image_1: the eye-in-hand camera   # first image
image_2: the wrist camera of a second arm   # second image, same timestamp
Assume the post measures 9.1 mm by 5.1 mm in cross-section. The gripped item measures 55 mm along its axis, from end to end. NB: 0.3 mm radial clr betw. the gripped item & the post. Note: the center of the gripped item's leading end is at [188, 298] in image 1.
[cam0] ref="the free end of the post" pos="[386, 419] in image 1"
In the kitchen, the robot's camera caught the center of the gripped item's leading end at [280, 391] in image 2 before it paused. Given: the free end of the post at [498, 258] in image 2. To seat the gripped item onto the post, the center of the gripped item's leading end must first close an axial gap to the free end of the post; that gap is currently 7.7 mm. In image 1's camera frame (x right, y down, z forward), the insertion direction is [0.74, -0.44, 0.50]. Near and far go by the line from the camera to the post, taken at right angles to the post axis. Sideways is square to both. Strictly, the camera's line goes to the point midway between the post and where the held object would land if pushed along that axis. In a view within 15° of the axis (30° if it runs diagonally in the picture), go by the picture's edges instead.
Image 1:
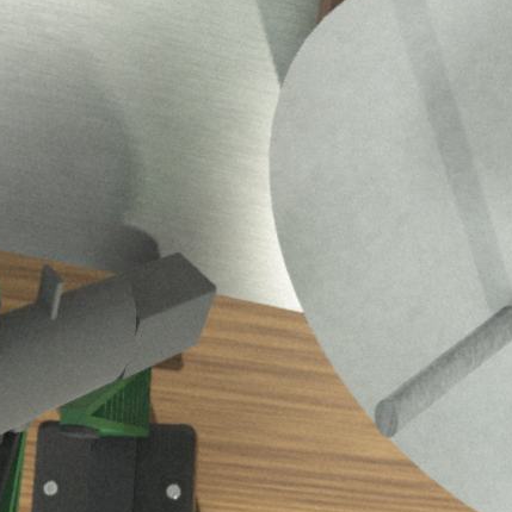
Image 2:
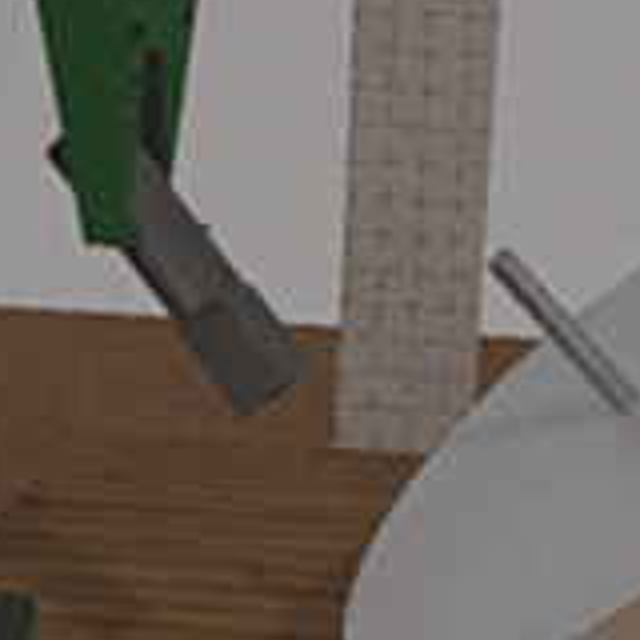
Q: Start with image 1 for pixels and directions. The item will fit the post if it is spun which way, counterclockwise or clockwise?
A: counterclockwise
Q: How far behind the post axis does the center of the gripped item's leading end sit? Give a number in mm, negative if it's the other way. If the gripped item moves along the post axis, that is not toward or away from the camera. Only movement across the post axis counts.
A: 22.1
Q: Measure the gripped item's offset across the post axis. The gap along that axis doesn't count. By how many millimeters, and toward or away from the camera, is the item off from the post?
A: 22.1 mm away from the camera.
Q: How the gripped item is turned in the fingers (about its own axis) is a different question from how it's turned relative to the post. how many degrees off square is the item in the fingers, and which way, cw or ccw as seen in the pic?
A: 4° cw
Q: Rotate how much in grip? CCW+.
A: +4°
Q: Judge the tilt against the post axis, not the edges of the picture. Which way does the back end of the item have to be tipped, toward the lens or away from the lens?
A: Away from the lens
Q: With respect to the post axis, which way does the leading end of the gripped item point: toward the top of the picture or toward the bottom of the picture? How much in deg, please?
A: Down, 4°
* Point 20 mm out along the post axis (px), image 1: [300, 486]
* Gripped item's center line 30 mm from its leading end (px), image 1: [55, 353]
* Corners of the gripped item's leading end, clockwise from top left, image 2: [241, 418], [291, 378], [316, 365], [269, 402]
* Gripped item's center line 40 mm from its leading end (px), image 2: [140, 210]
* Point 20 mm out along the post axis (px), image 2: [419, 170]
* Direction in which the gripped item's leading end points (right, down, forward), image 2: [0.61, 0.79, -0.06]
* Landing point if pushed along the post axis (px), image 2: [310, 422]
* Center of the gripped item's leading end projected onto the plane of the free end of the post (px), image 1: [219, 280]
